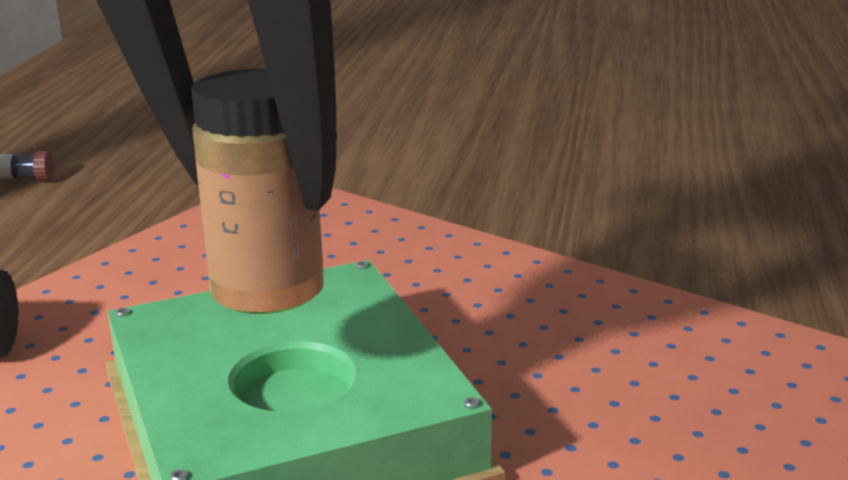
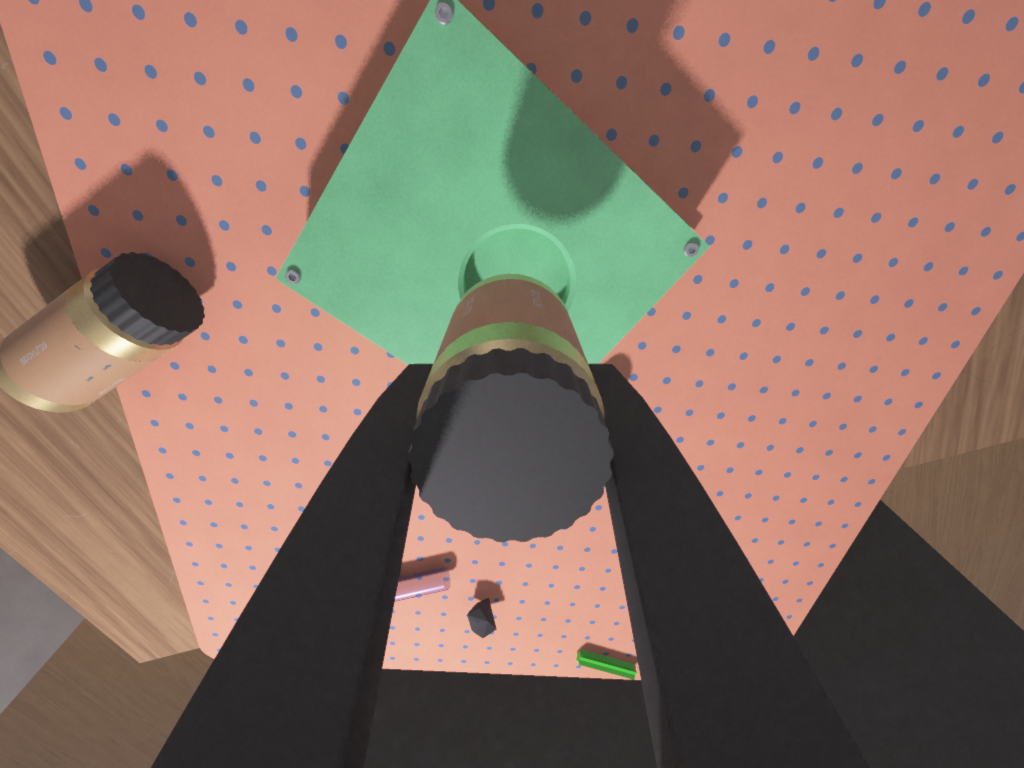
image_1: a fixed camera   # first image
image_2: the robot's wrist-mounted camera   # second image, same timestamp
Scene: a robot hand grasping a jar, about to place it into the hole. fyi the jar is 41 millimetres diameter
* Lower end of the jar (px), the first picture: [267, 290]
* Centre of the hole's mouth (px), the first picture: [292, 374]
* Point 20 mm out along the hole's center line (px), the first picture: [288, 329]
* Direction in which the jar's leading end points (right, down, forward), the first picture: [0.02, 0.91, 0.41]
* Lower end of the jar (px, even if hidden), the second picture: [510, 332]
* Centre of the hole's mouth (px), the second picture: [517, 286]
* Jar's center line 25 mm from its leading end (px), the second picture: [510, 360]
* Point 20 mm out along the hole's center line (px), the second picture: [519, 300]
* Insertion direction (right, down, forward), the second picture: [-0.02, -0.47, 0.88]
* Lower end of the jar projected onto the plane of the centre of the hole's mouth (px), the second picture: [508, 299]
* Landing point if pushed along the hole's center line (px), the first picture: [275, 379]
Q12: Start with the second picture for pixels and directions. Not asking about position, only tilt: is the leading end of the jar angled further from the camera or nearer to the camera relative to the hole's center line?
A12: Further
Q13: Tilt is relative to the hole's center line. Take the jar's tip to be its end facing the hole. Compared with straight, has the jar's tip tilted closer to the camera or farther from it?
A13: Farther from the camera.
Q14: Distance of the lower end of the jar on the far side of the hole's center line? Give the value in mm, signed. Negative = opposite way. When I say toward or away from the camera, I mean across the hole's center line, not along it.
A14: 5.5
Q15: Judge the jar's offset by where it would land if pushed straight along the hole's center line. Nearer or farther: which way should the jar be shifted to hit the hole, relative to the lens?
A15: Nearer
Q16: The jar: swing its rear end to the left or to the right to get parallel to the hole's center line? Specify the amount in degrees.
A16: 1.2° right
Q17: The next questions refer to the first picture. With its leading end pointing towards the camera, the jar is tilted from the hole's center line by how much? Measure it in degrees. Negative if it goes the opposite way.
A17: 2.2
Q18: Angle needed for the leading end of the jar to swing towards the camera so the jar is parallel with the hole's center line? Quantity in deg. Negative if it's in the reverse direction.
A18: -2.2
